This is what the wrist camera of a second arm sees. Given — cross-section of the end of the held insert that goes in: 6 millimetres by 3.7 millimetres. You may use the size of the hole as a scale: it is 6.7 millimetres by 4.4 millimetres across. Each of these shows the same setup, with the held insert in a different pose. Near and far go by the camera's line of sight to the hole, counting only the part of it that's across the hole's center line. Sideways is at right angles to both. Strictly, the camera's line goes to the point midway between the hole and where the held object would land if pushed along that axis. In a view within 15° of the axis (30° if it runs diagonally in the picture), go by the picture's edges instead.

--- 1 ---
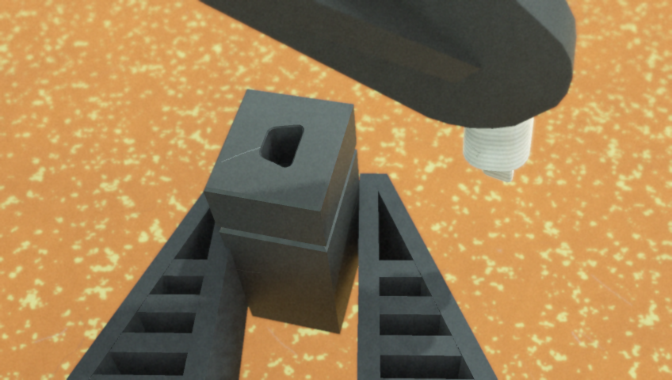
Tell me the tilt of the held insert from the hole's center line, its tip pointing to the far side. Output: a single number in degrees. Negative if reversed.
0
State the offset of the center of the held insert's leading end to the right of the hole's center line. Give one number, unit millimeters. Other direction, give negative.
27.0
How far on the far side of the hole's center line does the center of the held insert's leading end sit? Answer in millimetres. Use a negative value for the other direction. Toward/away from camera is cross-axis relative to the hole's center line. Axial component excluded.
-4.1
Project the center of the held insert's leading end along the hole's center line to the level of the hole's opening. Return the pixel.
[498, 165]

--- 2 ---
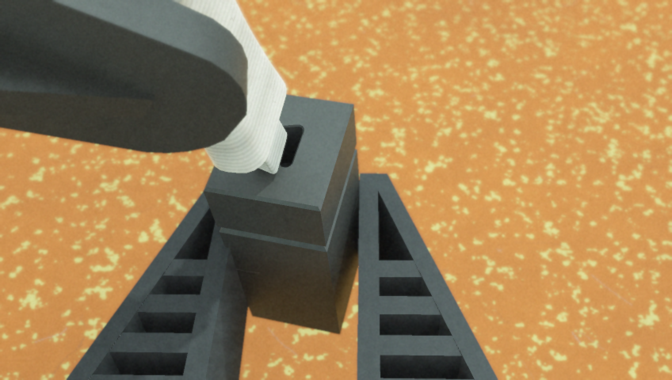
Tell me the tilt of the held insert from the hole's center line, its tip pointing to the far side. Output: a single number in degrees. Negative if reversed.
5
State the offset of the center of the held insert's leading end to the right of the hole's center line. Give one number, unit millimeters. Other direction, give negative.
-1.6
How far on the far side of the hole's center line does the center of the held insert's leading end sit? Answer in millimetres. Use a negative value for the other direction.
-1.8
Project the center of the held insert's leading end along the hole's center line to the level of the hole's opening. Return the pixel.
[270, 157]

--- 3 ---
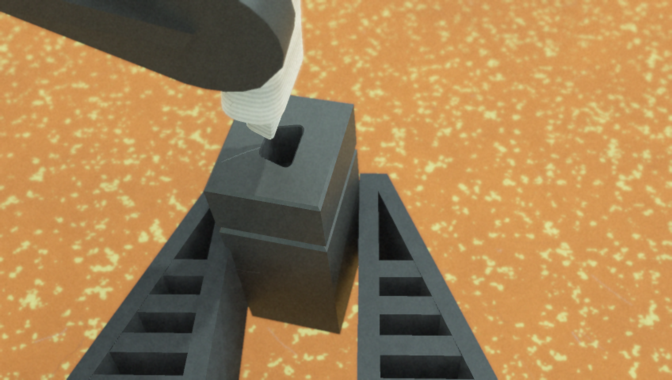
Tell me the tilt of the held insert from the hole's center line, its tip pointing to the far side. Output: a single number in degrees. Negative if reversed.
3
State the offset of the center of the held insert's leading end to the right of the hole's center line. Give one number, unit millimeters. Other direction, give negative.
-1.3
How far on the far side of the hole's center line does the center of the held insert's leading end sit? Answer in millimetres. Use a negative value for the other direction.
0.7
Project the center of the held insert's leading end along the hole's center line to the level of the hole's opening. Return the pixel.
[270, 141]

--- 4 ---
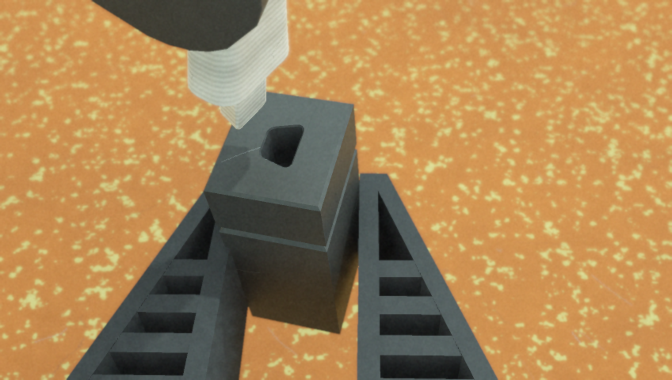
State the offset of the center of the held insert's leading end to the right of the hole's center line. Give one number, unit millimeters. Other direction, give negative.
-3.9
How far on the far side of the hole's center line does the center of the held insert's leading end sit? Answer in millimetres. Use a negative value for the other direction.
2.0
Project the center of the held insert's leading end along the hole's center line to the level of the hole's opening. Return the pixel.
[248, 139]

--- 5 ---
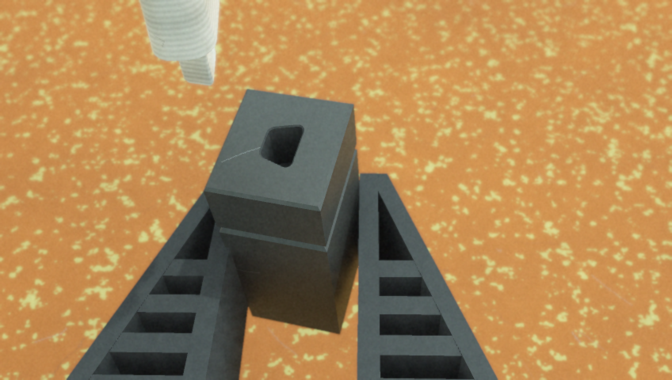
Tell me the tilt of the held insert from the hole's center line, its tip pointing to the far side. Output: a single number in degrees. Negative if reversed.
-3
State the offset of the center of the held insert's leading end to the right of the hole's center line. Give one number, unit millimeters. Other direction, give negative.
-7.2
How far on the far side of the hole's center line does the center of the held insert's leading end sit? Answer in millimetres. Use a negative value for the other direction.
6.9
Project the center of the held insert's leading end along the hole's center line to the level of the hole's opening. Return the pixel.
[215, 118]

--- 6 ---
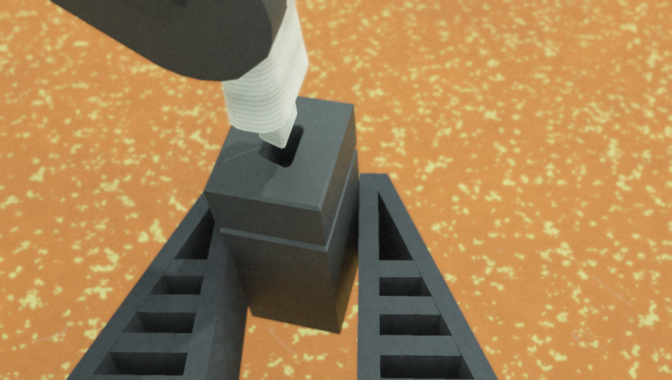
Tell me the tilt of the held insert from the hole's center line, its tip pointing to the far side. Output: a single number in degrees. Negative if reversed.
0
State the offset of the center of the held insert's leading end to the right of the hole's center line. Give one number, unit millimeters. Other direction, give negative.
0.0
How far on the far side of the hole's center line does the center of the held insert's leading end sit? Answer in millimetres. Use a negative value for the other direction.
0.0
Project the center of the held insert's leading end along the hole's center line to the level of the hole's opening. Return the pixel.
[280, 143]

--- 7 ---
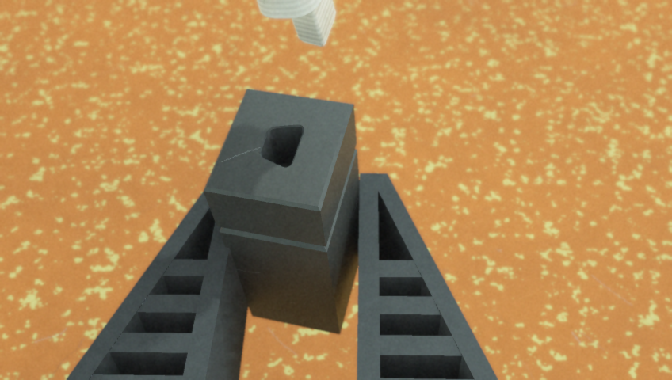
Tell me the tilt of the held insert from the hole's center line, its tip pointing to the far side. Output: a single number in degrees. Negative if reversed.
-4
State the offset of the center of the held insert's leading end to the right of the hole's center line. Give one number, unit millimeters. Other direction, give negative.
6.7
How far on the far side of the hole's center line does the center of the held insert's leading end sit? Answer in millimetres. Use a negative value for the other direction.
6.6
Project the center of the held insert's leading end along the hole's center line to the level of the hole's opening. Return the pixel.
[325, 97]

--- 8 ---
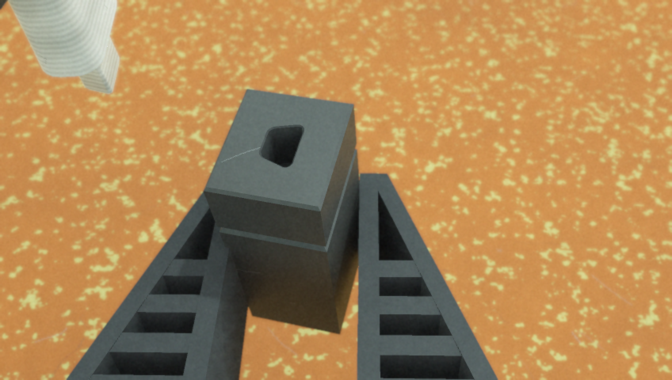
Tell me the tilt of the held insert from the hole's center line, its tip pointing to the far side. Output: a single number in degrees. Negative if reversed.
2
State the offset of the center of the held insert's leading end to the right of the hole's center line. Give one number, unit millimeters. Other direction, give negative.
-18.0
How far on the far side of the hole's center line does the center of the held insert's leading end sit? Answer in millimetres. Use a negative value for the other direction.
11.4
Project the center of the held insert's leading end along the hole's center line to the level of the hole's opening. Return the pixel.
[125, 125]
